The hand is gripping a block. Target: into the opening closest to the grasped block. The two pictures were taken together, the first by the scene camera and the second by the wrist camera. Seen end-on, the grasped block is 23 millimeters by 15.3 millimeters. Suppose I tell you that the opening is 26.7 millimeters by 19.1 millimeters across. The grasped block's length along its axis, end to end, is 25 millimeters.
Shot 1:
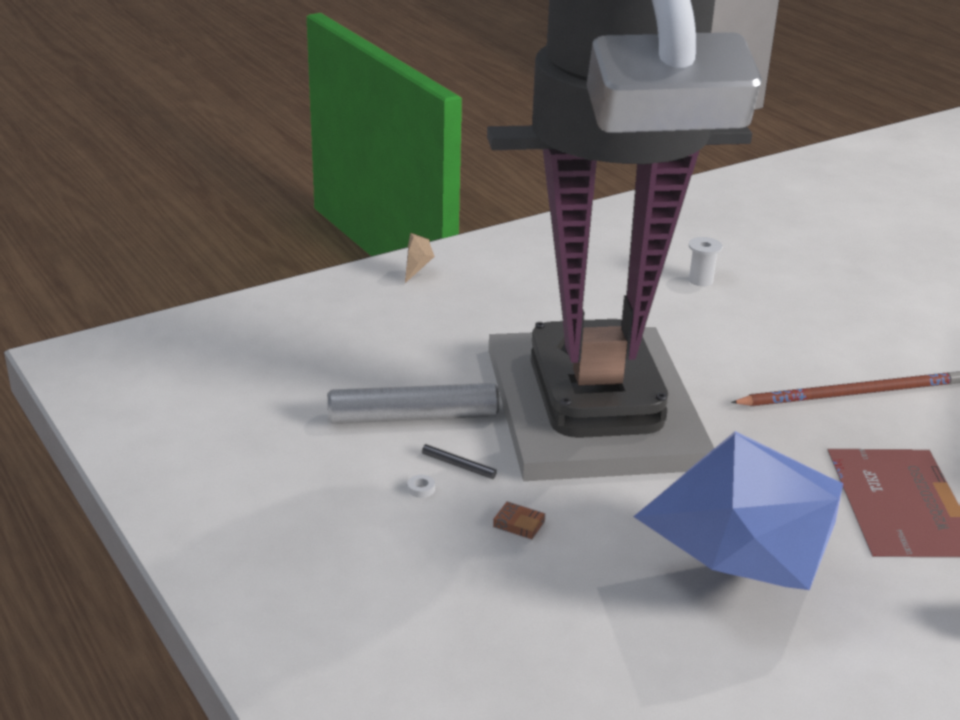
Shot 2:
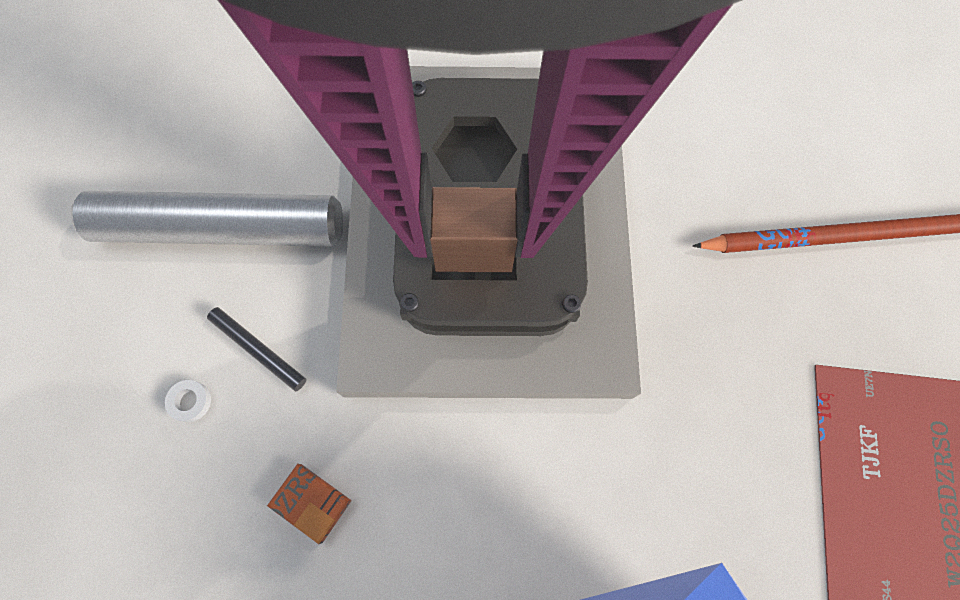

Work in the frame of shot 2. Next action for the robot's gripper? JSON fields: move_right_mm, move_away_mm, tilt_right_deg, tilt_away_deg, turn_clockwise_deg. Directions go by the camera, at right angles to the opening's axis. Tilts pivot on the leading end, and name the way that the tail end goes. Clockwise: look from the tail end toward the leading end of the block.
{"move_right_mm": 0.0, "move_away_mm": 0.9, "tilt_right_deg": 0, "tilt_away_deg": 0, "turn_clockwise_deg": 0}
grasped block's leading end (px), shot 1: (597, 376)
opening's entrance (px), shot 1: (596, 382)
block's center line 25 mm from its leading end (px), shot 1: (601, 334)
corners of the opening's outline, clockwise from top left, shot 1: (567, 374), (617, 371), (625, 391), (574, 394)
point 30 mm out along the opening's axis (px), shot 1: (601, 332)
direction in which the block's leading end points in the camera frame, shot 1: [-0.03, 0.85, 0.53]
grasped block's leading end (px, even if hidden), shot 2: (473, 249)
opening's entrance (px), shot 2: (473, 251)
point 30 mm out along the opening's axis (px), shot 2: (474, 208)
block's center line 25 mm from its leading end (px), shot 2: (474, 213)
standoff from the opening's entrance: 4.3 mm
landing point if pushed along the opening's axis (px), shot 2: (473, 254)
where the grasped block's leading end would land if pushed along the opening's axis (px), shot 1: (596, 383)
